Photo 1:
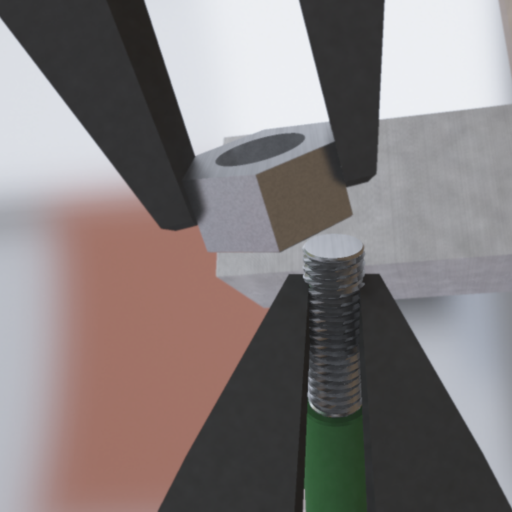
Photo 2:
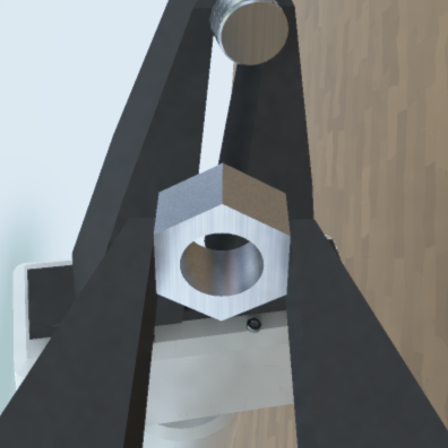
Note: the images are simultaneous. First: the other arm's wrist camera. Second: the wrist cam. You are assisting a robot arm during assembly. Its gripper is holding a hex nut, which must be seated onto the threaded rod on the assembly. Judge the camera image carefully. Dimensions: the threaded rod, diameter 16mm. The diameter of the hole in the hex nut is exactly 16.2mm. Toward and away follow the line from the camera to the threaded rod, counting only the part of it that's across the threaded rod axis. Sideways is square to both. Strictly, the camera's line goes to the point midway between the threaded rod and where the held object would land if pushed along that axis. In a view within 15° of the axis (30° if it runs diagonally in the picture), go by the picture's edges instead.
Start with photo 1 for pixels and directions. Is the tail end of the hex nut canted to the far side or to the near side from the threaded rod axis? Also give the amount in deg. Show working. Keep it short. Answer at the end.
Leading end at [281, 218]
10 mm back along its center line: [266, 167]
If it were straight, that would be at [278, 165]
The difference has a component of 0.2 px to the near side
At about 1.65 px/mm, that's 0.2 / 1.65 = 0.1 mm
Its tail end leans asin(0.1 / 10) = 1° that way, so its leading end points to the far side
Answer: Near side, 1°
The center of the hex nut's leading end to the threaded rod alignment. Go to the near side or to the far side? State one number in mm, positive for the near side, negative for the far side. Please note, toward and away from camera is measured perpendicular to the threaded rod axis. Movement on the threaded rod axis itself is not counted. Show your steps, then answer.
Photo 1: leading end at [281, 218], threaded rod at [333, 245]
Photo 2: leading end at [222, 220], threaded rod at [254, 34]
Let g be the gap along the axis, d the offset away from photo 1's camera, and s the offset to the right in photo 1
s ≈ -10.8 mm
In photo 1 it looks 5.1 mm out along the axis: 0.91 g + 0.41 d + 0.02 s = 5.1
In photo 2 it looks 29.2 mm out along the axis: 0.48 g - 0.75 d + 0.46 s = 29.2
Solving: g = 20.5 mm, d = -32.5 mm
Answer: -32.5
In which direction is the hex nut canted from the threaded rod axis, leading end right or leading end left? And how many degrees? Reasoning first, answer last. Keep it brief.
Leading end at [281, 218]
10 mm back along its center line: [266, 167]
If it were straight, that would be at [278, 165]
The difference has a component of 12.7 px left
At about 5.68 px/mm, that's 12.7 / 5.68 = 2.2 mm
Its tail end leans asin(2.2 / 10) = 13° that way, so its leading end points right
Answer: Right, 13°
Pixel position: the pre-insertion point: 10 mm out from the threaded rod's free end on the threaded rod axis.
[332, 207]
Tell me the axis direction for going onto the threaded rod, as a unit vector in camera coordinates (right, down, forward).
[0.01, 0.94, 0.34]
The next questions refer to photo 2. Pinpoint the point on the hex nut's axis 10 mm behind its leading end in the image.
[221, 253]
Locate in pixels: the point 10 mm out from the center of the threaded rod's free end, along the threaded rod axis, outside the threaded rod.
[266, 54]
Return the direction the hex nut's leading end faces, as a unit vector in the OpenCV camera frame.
[0.00, -0.50, 0.86]
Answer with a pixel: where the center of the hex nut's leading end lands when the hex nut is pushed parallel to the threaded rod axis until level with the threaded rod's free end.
[202, 166]
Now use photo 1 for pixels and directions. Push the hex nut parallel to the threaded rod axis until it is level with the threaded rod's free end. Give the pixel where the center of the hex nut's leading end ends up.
[286, 316]
